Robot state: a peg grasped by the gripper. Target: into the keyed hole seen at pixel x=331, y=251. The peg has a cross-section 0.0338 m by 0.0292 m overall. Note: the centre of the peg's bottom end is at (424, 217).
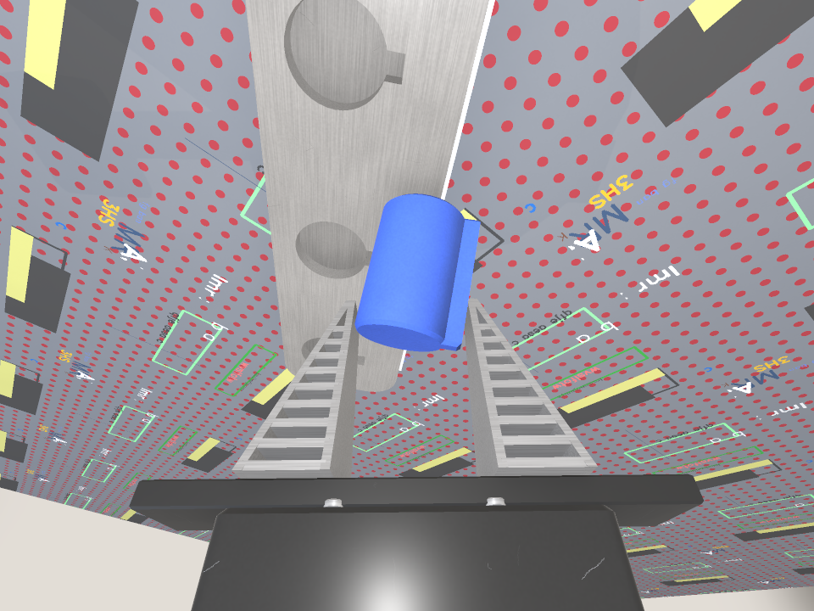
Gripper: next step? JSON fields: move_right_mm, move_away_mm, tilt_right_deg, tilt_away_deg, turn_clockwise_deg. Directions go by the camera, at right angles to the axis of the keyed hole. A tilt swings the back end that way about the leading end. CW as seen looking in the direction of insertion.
{"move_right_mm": -30.8, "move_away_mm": 32.9, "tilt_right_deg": 0, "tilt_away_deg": -25, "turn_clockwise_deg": 9}
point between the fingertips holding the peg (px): (411, 311)
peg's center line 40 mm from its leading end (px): (401, 325)
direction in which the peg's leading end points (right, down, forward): [0.19, -0.92, 0.33]
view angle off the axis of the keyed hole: 41°
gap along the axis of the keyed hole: 8.0 mm
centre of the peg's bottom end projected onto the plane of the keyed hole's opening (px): (425, 204)
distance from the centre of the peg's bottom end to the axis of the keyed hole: 45.1 mm
